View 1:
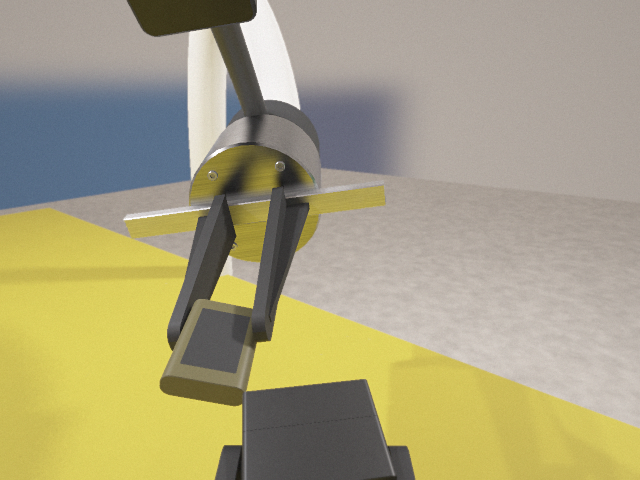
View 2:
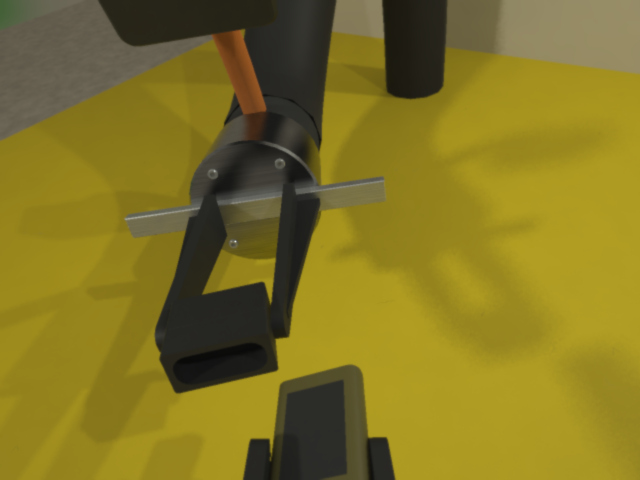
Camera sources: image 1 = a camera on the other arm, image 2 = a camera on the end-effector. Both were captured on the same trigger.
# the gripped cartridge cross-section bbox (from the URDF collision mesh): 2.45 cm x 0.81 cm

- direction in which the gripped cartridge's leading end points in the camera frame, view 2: [0.02, -0.52, 0.85]
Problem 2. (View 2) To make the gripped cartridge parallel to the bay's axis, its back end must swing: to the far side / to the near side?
near side
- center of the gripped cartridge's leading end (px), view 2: [320, 381]
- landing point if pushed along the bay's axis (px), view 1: [198, 428]
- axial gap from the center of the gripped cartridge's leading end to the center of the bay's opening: 12.2 mm
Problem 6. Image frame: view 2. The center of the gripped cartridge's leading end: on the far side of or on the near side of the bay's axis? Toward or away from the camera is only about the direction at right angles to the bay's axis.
near side
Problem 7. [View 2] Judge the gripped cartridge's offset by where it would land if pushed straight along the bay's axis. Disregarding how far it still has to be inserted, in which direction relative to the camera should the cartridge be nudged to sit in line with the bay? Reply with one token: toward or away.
away
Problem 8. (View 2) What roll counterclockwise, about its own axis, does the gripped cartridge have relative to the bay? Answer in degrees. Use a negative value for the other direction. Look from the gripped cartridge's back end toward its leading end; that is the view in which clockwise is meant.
12
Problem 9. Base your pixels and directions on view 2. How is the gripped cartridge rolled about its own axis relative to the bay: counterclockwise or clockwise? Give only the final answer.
counterclockwise
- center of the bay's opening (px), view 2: [220, 364]
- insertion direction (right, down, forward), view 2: [-0.15, -0.48, 0.86]
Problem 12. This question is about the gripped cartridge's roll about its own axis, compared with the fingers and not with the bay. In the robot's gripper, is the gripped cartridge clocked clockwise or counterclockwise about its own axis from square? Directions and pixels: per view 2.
counterclockwise
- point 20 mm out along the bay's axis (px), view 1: [298, 353]
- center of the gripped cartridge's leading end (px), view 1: [202, 391]
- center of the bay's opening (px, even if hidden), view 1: [306, 406]
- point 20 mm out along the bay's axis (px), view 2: [217, 419]
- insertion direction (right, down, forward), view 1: [0.14, 0.49, -0.86]
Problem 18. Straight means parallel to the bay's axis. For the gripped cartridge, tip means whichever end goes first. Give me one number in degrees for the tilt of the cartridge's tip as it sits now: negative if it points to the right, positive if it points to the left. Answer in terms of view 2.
-10°
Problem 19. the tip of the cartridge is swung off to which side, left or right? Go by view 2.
right
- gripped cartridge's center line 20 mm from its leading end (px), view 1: [218, 343]
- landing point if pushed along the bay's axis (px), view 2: [314, 351]
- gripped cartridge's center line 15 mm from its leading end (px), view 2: [319, 427]
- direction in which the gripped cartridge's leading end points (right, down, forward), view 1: [-0.02, 0.48, -0.88]
